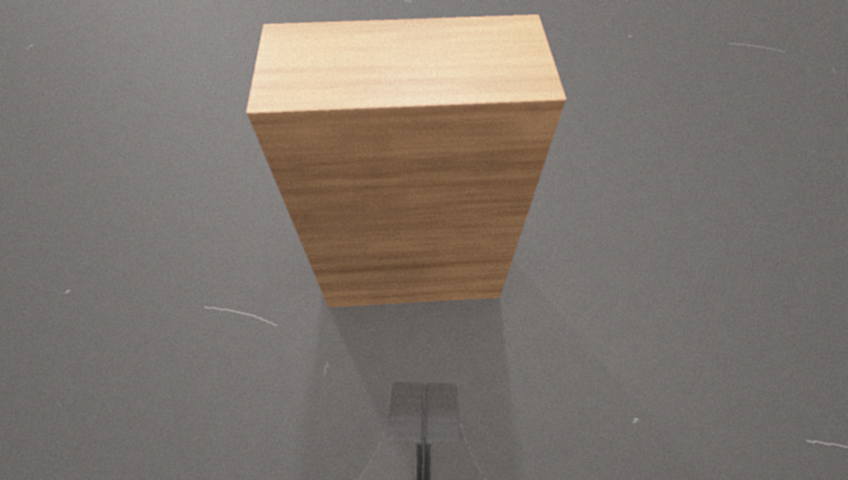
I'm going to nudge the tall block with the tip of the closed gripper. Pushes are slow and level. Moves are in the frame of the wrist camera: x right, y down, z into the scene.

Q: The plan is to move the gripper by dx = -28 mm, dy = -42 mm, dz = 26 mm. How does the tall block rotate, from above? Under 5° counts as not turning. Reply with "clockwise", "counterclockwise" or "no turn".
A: clockwise

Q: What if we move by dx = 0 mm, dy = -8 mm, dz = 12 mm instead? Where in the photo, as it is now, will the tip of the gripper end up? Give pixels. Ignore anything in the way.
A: (424, 357)

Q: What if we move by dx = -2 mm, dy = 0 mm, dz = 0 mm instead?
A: (417, 407)
